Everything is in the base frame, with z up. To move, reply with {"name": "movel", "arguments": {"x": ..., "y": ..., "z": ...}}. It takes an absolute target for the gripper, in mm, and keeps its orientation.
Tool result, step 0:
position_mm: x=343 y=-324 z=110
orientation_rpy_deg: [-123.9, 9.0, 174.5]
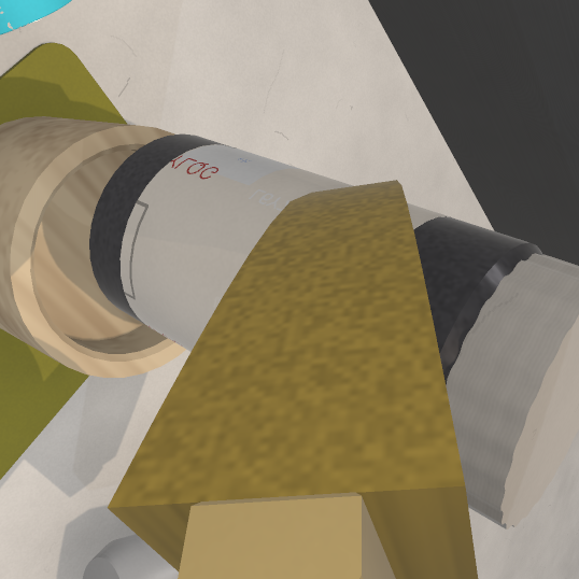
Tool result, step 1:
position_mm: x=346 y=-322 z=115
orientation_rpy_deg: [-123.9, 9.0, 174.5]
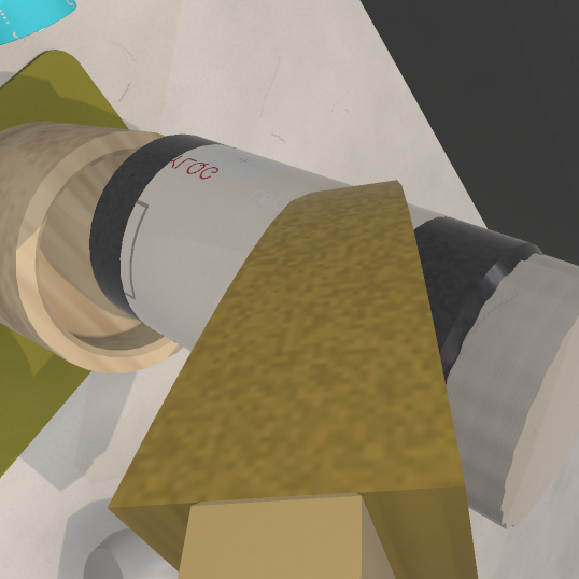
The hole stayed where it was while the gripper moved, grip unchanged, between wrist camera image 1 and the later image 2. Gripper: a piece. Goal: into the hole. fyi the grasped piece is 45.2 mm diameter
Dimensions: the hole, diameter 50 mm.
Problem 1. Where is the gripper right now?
x=346 y=-322 z=115
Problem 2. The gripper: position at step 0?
x=343 y=-324 z=110
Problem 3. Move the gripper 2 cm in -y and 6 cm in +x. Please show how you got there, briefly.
Now at x=346 y=-322 z=115
Move by x=60 y=-20 z=0
x: 346 + 60 = 406
y: -322 - 20 = -342
z: 115 + 0 = 115
=> {"name": "movel", "arguments": {"x": 406, "y": -342, "z": 115}}
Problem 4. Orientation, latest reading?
[-123.9, 9.0, 174.5]
